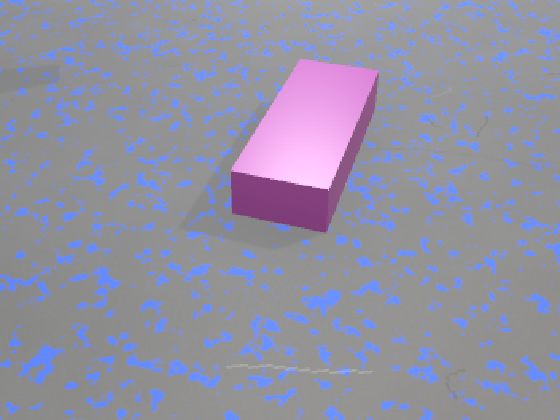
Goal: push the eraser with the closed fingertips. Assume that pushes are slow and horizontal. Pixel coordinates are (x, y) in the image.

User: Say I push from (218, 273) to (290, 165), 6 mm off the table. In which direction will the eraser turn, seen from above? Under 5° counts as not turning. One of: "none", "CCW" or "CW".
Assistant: none
